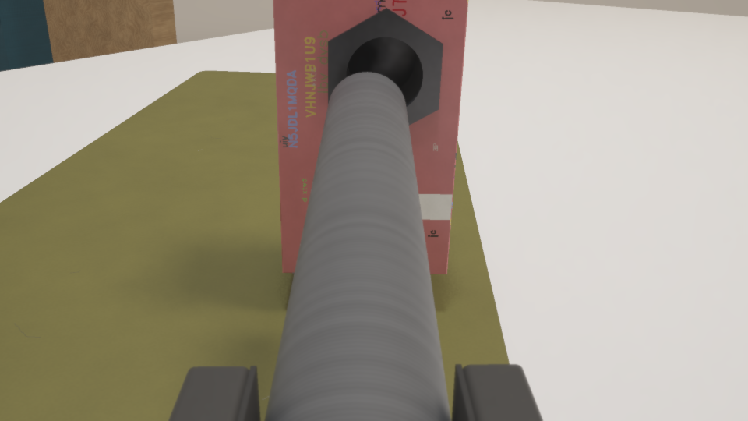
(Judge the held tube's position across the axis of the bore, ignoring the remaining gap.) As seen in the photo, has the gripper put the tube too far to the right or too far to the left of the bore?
It has put it too far to the left.

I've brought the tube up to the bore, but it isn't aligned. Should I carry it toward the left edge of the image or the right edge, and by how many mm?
The right edge, 4.9 mm

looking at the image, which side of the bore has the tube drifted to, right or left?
left

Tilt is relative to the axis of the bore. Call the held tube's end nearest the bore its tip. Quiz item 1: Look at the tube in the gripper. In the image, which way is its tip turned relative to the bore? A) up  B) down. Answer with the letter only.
A

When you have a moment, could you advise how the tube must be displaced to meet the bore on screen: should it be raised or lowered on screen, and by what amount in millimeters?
Raised, 6.0 mm

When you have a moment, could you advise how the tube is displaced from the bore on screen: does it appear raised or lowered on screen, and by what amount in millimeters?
Lowered, 6.0 mm

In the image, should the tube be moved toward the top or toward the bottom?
Top
